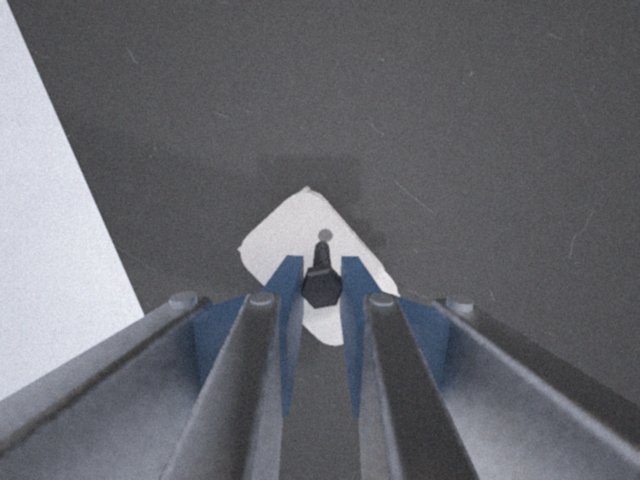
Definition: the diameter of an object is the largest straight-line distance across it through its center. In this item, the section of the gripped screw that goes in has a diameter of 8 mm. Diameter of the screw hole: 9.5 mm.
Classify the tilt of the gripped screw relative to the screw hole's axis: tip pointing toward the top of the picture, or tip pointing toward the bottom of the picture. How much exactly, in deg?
down, 1 degree
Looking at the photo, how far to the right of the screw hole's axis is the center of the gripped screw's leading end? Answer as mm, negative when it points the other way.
-2.0
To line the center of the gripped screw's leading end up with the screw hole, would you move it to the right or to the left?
right
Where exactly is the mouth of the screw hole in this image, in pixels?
(325, 235)
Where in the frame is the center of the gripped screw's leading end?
(322, 248)
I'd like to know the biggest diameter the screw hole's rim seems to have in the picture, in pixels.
15 px
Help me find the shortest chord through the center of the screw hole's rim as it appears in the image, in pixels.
14 px
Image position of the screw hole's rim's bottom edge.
(325, 243)
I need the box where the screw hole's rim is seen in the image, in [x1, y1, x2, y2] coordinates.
[318, 228, 332, 243]
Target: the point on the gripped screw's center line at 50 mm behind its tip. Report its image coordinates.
(321, 284)
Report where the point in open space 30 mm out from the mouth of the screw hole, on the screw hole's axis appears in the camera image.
(325, 248)
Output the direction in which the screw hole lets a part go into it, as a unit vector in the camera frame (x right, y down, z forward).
[0.00, -0.25, 0.97]
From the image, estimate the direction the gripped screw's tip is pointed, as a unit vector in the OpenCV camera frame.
[0.00, -0.23, 0.97]
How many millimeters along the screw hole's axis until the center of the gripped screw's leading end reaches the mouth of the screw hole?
Can't tell exactly when looking along the axis: roughly 18 to 35 mm. A look from the side would help.
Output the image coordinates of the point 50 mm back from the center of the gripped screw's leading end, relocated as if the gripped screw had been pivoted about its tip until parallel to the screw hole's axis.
(321, 287)
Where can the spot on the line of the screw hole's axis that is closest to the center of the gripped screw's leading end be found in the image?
(325, 248)
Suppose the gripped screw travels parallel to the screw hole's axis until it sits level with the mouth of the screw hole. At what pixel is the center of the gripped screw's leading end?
(322, 235)
